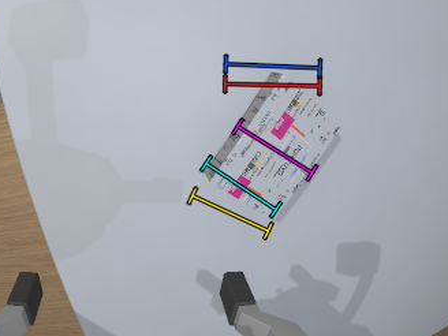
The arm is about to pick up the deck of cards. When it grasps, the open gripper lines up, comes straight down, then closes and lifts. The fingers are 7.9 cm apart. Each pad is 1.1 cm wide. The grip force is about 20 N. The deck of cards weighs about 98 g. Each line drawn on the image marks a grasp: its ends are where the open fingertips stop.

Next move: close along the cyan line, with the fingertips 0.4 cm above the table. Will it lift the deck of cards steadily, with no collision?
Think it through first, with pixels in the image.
Open fingertips: [206, 163] and [275, 209]
Way in: clear.
The fingers overlap it by 1.5 cm from their tips.
Width at the pads: 6.7 cm
Once gripped, the pads press on it head-on.
Weight: about 98 g
Center of mass: [274, 148], 4.0 cm horizontally from the middle of where it's gripped
The pads can hold that.
Answer: Yes.
